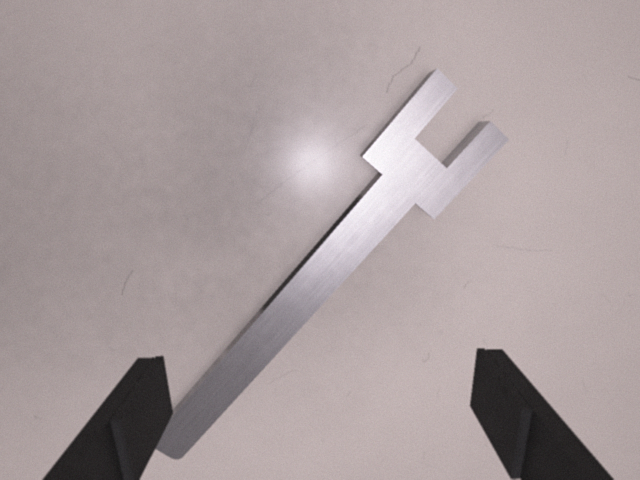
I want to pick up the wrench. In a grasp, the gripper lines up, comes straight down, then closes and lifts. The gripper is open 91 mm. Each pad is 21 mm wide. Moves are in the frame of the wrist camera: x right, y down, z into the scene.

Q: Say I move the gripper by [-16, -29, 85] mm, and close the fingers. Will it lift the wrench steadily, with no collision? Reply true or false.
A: false

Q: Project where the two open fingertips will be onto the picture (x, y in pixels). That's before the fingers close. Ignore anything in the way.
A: [205, 266] and [374, 262]

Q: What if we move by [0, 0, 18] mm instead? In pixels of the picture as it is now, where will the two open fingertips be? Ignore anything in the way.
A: [192, 363] and [450, 357]

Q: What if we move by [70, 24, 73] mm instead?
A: [369, 374] and [550, 370]

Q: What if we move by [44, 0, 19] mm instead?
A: [315, 362] and [572, 356]

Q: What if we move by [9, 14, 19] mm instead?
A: [218, 403] and [476, 397]

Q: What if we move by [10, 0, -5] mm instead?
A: [197, 391] and [515, 384]

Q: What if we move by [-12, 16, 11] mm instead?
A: [144, 421] and [421, 414]
